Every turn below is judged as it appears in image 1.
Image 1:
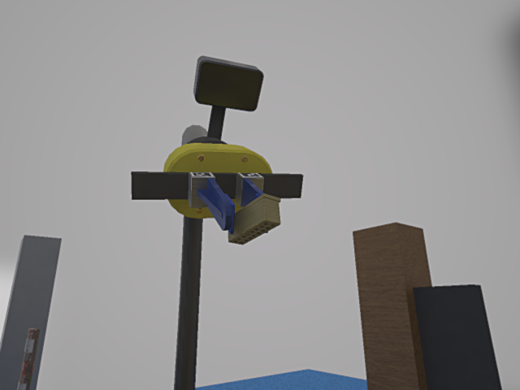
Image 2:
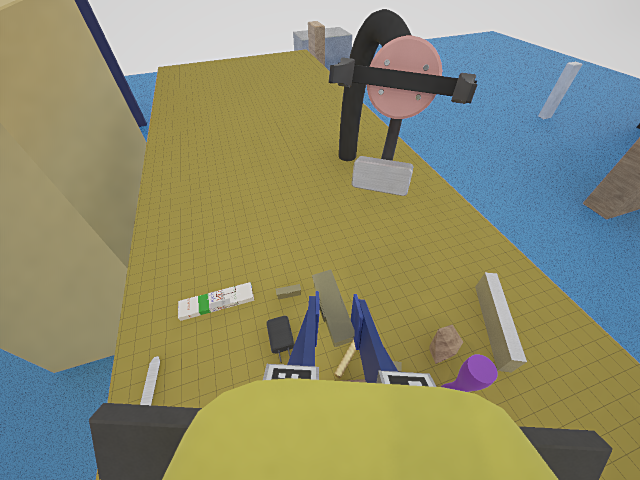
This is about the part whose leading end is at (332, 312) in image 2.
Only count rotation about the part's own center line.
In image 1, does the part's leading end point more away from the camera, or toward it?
toward

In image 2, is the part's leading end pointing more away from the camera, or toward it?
away

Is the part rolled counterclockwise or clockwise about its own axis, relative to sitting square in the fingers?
clockwise
